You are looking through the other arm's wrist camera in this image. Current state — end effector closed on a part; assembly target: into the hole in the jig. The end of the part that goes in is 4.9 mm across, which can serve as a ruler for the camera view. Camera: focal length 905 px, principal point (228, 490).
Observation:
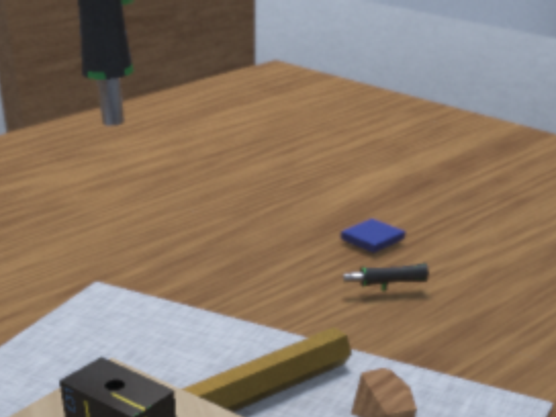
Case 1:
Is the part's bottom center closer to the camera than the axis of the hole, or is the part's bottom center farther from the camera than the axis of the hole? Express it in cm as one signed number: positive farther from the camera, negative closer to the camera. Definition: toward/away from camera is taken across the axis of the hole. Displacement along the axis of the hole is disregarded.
-0.13

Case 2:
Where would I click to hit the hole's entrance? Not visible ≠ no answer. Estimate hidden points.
(114, 385)

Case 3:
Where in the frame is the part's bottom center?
(113, 122)

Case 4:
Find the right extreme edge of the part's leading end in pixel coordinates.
(124, 121)

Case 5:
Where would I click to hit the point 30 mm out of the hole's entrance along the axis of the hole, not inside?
(103, 282)

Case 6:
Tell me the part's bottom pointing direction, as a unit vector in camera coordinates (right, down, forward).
[0.04, 0.77, 0.63]

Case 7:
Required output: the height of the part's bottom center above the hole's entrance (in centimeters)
6.83

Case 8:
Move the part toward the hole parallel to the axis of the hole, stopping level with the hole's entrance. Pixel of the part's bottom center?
(137, 385)

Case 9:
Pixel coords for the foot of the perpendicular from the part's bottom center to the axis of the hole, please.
(85, 122)
